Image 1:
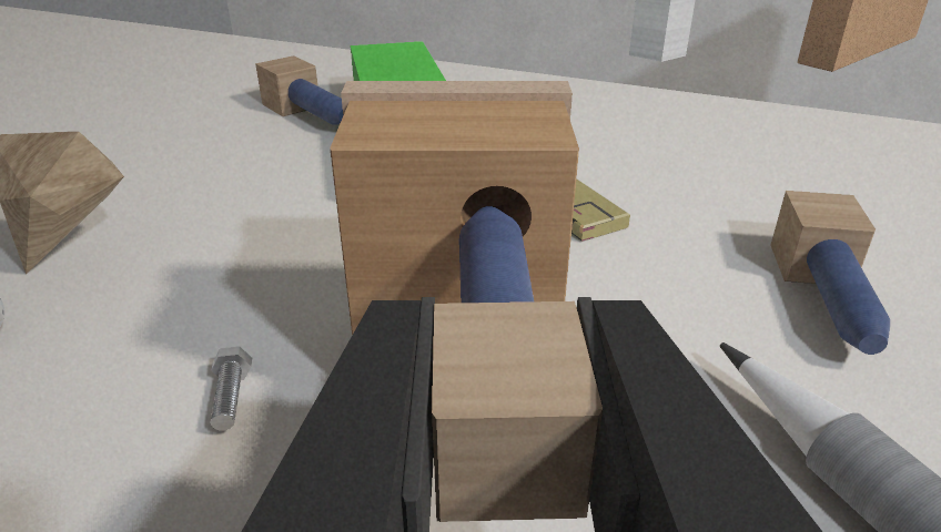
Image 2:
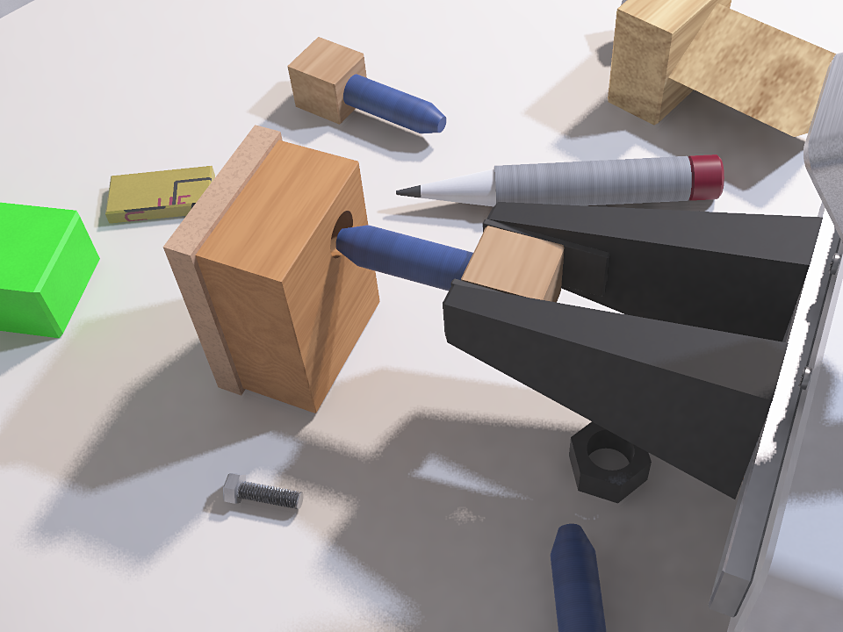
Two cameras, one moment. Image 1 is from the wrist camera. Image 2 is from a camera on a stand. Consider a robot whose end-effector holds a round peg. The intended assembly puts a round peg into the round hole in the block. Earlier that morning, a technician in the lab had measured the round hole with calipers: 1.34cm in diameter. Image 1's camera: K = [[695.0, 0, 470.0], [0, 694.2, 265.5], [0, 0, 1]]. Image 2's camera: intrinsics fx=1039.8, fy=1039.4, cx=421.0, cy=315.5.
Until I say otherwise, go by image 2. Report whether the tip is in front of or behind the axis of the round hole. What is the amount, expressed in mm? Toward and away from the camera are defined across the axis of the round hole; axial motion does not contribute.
0.5 mm in front
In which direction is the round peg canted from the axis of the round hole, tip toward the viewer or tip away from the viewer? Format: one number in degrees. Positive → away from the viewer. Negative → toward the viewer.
-1
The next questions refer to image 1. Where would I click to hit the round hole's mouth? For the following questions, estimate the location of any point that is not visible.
x=496, y=217
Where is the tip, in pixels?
x=488, y=220
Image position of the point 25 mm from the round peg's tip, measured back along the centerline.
x=496, y=298
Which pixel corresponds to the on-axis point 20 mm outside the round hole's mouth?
x=499, y=277
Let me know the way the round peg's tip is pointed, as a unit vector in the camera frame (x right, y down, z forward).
[-0.03, -0.55, 0.83]
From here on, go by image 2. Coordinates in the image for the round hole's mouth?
x=341, y=234
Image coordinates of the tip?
x=340, y=239
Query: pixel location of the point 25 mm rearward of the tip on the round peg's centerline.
x=426, y=262
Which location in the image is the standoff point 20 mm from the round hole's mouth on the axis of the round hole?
x=409, y=254
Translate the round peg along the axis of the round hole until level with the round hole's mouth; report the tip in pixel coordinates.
x=339, y=239
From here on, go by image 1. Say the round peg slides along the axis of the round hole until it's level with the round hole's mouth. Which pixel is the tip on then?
x=488, y=220
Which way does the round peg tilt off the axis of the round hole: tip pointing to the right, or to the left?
Left
